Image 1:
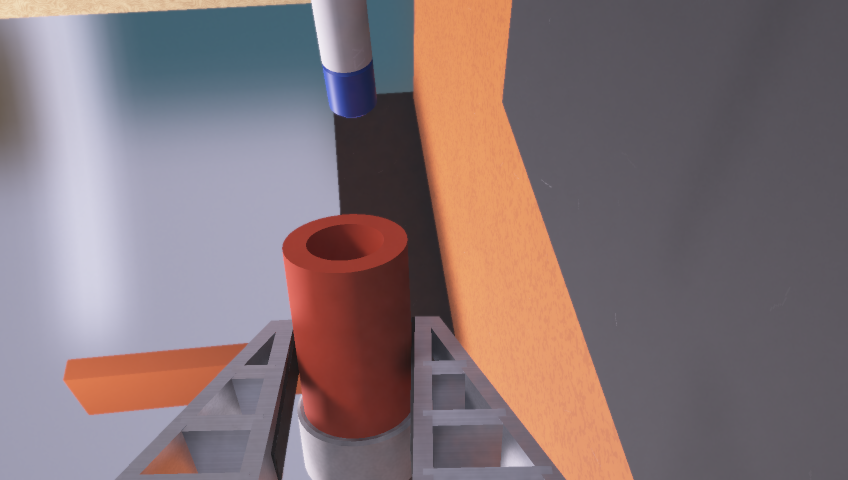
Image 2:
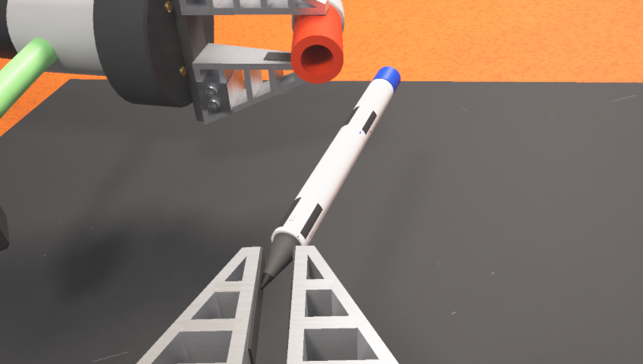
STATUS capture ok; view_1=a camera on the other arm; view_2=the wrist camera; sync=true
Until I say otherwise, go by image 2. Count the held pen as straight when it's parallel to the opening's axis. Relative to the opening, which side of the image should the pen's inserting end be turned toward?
Left
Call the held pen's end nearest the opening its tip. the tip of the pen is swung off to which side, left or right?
right
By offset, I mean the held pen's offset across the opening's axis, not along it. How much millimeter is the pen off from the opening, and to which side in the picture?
31.0 mm to the right
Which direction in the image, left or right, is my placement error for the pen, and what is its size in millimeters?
Right, 31.0 mm
